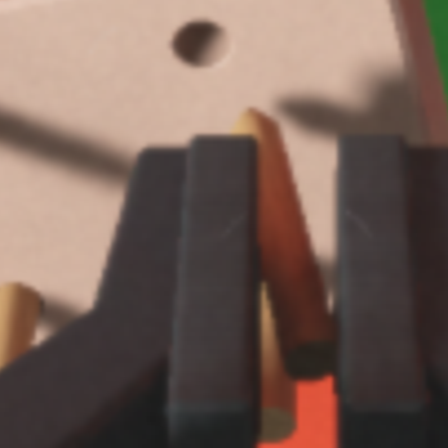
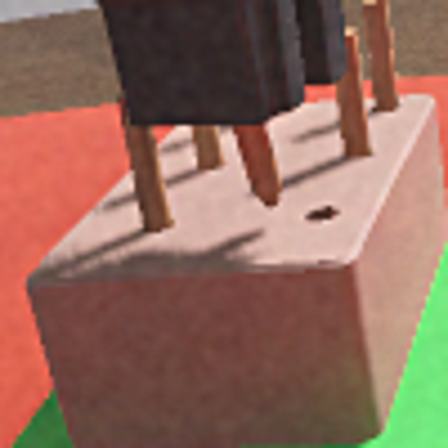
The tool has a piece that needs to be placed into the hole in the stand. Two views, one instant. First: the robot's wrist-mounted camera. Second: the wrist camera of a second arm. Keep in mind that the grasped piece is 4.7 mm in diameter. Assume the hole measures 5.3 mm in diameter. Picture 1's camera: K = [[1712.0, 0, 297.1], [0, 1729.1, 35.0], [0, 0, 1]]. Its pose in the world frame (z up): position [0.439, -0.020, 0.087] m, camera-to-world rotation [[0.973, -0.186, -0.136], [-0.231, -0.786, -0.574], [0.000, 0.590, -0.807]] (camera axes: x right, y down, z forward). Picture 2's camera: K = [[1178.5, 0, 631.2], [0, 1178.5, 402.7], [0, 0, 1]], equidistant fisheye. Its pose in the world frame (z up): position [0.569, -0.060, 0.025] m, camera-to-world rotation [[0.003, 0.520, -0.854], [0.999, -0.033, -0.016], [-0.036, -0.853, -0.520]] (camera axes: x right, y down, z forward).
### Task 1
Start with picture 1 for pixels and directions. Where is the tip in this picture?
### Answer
[249, 115]

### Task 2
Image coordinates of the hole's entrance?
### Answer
[202, 45]

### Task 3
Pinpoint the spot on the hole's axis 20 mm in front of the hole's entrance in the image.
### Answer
[191, 193]

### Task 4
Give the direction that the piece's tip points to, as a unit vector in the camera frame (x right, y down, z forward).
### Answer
[-0.19, -0.59, 0.78]

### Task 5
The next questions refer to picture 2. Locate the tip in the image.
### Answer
[272, 204]

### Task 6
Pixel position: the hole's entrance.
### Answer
[321, 214]

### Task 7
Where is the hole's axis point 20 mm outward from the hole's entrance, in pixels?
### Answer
[302, 85]

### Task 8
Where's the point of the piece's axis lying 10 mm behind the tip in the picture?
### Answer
[254, 146]

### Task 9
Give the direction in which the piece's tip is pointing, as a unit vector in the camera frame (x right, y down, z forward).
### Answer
[0.10, 0.74, 0.66]

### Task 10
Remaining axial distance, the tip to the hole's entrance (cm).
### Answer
0.31 cm

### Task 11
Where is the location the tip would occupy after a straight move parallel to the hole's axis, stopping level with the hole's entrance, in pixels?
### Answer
[276, 224]

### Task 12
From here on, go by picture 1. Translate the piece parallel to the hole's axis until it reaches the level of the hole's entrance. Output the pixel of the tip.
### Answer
[250, 93]

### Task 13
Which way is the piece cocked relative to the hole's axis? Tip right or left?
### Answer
left

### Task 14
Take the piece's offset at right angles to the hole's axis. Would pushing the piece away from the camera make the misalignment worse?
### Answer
Yes

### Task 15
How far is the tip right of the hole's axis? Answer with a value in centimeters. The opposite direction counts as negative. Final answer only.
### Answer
0.46
